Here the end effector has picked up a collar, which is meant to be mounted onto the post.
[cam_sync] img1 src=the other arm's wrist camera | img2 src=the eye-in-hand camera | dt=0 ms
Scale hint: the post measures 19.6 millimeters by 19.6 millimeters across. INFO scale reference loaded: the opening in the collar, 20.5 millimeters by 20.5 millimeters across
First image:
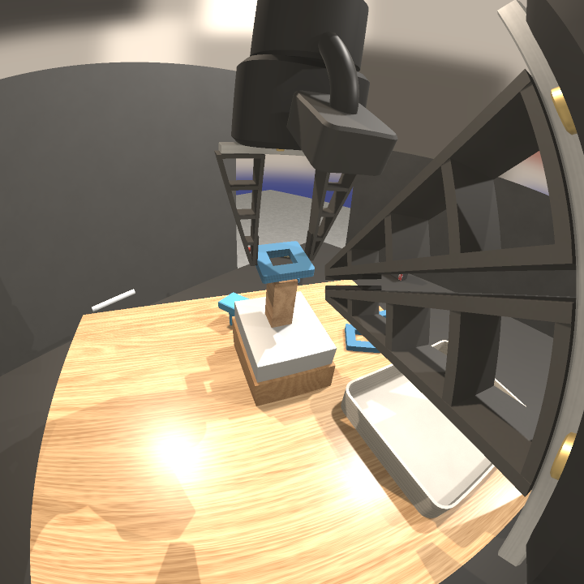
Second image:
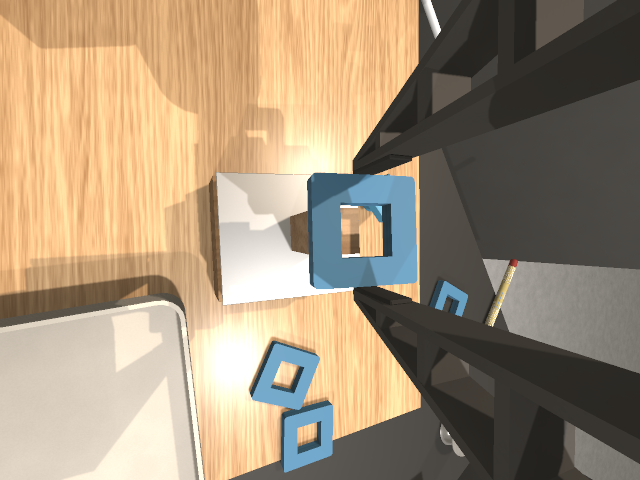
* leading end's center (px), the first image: (281, 264)
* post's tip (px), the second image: (337, 231)
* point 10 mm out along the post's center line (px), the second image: (347, 231)
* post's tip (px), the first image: (282, 275)
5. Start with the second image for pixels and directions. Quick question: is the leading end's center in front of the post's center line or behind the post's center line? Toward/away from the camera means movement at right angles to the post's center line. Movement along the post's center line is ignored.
behind
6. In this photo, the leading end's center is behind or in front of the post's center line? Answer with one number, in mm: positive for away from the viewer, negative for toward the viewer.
6.3
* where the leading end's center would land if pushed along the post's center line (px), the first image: (280, 271)
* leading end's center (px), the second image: (359, 231)
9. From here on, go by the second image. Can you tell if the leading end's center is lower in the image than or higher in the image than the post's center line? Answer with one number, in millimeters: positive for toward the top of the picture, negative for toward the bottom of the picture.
-0.3
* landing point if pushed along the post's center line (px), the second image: (351, 231)
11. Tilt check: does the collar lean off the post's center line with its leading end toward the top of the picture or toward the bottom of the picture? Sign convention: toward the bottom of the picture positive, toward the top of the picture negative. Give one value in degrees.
2
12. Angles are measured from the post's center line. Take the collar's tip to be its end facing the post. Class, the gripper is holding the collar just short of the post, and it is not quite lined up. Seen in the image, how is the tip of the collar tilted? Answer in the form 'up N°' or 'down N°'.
down 2°
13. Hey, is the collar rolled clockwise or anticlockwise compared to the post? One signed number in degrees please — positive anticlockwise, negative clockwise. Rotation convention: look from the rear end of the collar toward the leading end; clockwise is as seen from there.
-2
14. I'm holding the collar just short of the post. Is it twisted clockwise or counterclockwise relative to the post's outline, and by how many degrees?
Clockwise, 2 degrees.
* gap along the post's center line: 7.3 mm
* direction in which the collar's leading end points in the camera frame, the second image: [-0.25, 0.02, 0.97]
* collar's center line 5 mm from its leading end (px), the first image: (281, 259)
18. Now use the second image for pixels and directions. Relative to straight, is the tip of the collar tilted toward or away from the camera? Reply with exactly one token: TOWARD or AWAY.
AWAY
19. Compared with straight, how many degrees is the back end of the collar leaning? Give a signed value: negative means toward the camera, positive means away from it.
-3°
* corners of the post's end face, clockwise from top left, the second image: (314, 208), (358, 207), (359, 253), (316, 256)
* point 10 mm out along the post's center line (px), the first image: (283, 265)
